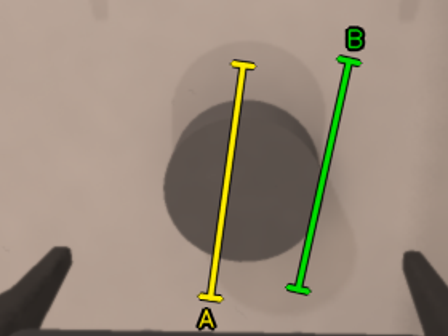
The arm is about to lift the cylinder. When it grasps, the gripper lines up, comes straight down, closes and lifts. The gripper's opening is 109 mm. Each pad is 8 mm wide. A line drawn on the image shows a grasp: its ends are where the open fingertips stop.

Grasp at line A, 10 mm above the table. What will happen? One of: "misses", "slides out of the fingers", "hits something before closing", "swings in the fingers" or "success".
success
